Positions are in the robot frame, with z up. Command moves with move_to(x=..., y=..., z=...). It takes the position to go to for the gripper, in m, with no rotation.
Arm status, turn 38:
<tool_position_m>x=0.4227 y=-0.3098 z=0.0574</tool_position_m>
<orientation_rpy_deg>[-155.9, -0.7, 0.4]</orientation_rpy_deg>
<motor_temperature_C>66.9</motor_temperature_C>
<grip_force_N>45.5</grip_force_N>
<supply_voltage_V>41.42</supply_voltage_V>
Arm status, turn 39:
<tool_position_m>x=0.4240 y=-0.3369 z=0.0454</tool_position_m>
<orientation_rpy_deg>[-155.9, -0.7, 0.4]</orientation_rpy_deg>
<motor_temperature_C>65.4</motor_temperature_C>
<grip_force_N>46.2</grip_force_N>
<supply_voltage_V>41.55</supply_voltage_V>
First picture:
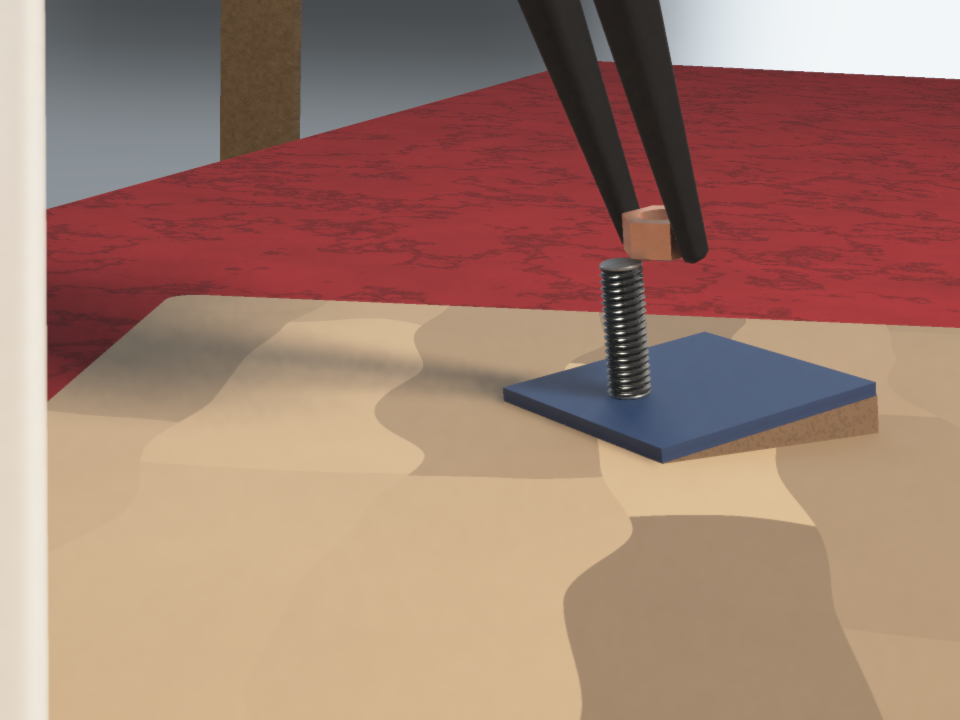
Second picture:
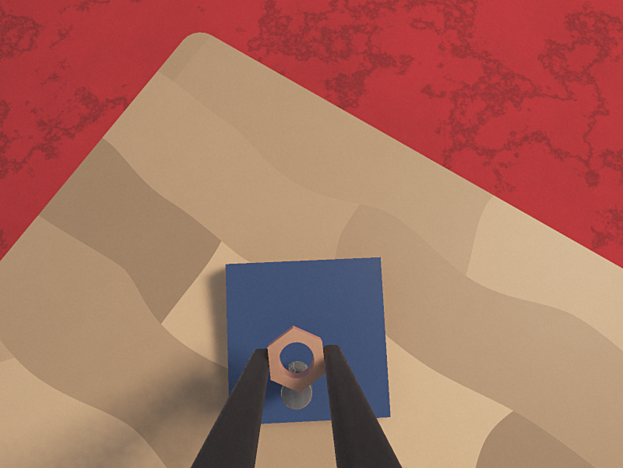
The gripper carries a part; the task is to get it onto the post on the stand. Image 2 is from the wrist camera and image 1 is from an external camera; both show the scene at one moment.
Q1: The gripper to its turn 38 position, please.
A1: move_to(x=0.4227, y=-0.3098, z=0.0574)
